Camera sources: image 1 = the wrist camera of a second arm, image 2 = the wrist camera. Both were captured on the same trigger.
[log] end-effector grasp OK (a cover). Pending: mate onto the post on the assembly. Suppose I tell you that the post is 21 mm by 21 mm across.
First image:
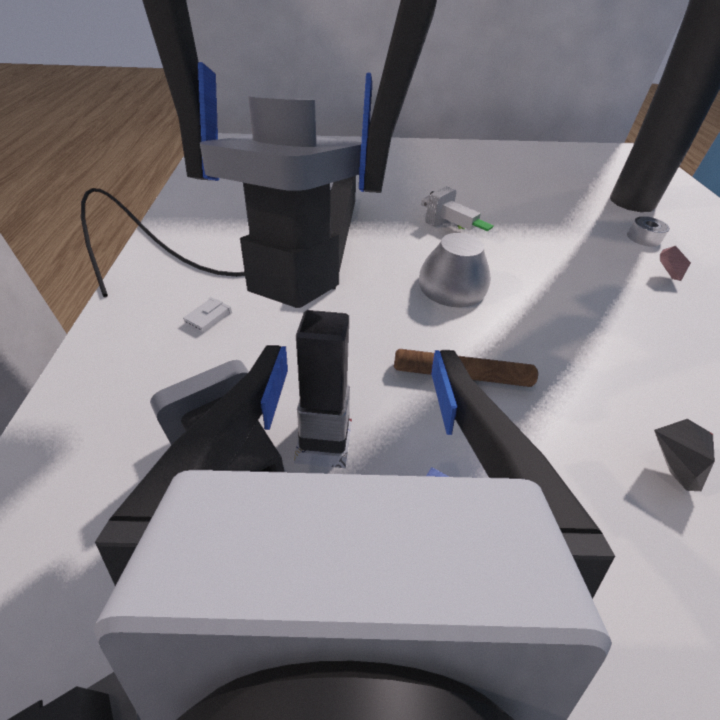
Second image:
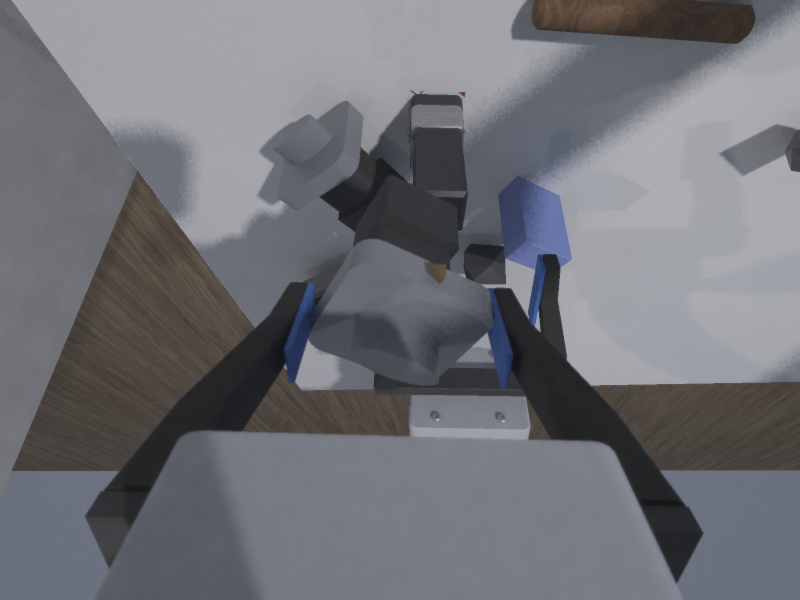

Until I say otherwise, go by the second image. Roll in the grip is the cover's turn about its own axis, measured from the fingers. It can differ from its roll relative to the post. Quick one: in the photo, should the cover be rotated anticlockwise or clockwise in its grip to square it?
It should be rotated anticlockwise in its grip.

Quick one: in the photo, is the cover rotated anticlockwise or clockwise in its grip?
It's rotated clockwise in its grip.

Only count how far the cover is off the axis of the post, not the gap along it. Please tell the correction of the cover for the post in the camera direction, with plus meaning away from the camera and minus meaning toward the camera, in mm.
+8 mm

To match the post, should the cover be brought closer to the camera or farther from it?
Farther

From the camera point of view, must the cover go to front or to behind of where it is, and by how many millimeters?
To behind, 8 mm

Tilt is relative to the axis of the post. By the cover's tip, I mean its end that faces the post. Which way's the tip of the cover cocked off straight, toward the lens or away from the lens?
Away

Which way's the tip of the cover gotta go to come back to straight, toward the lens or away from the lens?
Toward

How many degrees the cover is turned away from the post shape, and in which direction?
27.5° clockwise

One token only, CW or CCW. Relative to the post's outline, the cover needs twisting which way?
CCW

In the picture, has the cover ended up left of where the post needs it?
Yes

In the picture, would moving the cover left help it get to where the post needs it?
No
